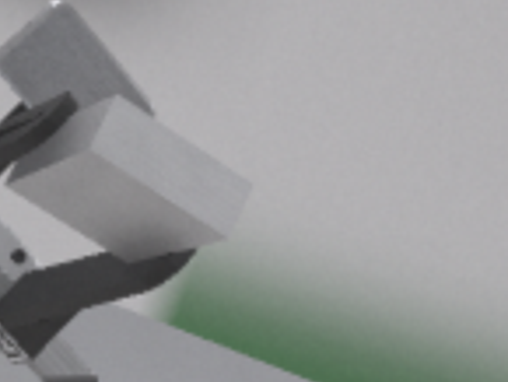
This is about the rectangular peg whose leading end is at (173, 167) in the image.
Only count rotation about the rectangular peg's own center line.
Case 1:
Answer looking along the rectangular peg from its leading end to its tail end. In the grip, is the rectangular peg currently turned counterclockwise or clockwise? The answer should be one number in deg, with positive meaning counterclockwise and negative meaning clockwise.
17.9
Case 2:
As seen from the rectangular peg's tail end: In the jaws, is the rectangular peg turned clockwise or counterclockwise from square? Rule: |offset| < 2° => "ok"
clockwise
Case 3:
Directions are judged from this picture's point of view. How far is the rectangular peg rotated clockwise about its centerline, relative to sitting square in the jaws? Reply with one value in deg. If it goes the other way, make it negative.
-17.9
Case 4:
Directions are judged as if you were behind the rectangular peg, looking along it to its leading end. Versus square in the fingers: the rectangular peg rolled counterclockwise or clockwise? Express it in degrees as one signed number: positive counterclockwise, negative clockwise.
-17.9
